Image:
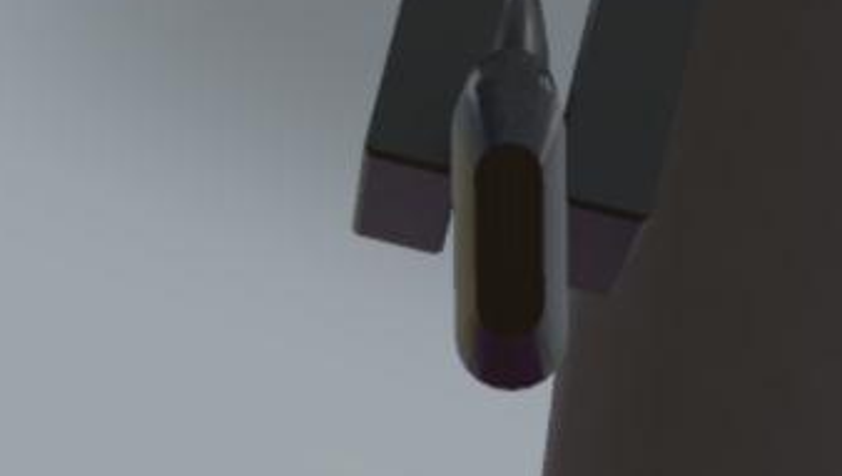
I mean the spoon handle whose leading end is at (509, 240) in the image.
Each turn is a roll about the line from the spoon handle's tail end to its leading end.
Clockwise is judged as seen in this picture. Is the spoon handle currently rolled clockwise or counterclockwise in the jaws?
counterclockwise
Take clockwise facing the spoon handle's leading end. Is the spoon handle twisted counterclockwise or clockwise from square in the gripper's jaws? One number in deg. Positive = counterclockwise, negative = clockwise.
15
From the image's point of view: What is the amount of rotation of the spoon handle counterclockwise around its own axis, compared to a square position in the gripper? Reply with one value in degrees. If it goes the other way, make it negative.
15
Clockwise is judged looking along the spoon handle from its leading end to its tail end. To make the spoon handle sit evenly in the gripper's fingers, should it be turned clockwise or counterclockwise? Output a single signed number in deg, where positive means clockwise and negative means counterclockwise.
15
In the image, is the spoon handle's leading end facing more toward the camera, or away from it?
toward
